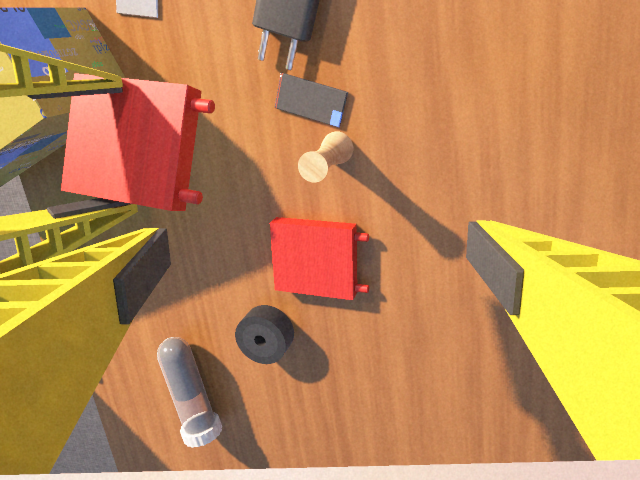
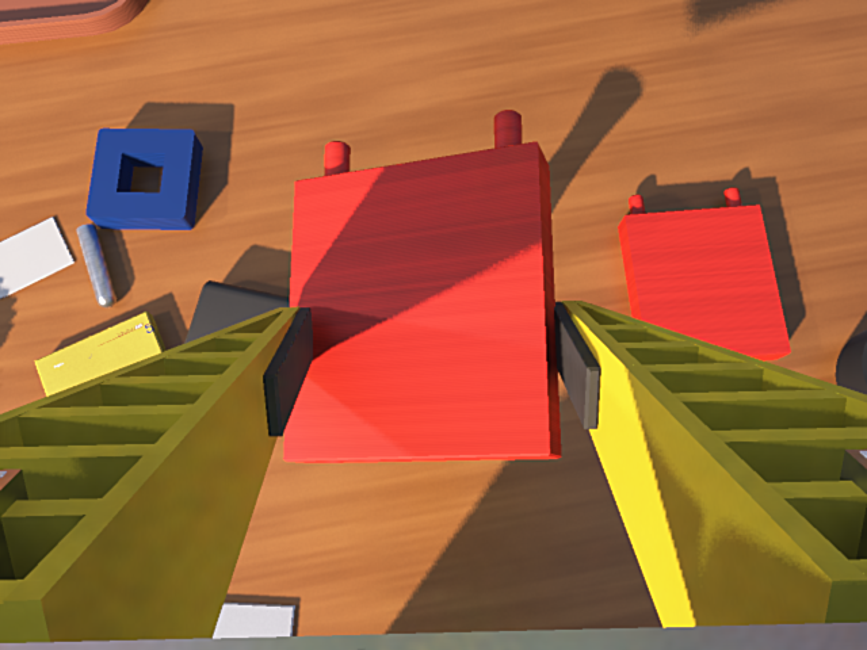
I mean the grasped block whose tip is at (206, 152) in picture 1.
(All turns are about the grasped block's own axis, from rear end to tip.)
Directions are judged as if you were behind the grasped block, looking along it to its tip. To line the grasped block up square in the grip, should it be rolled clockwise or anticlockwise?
clockwise
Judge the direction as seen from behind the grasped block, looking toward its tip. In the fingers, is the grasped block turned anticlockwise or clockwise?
anticlockwise
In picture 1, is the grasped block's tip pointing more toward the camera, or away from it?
toward
